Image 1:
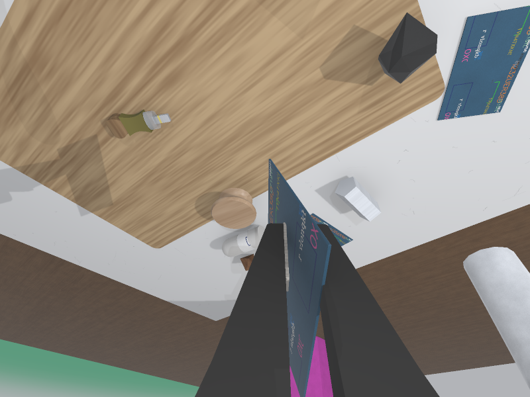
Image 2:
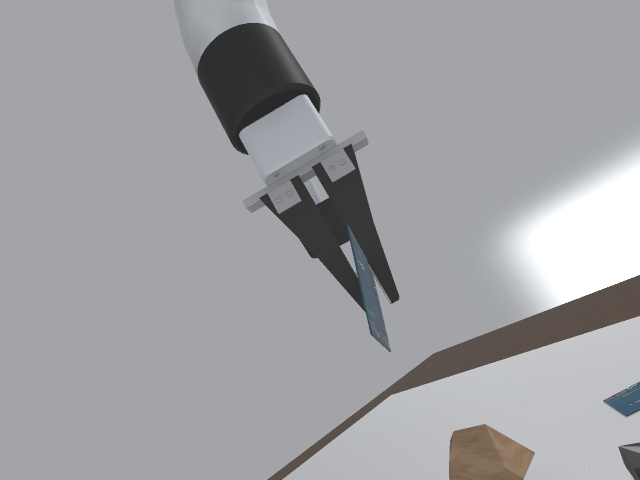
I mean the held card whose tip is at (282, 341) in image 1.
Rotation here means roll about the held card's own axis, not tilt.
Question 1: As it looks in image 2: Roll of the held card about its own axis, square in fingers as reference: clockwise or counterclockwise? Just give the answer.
clockwise

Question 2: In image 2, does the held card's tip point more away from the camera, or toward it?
toward

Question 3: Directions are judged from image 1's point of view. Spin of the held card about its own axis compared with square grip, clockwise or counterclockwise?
counterclockwise
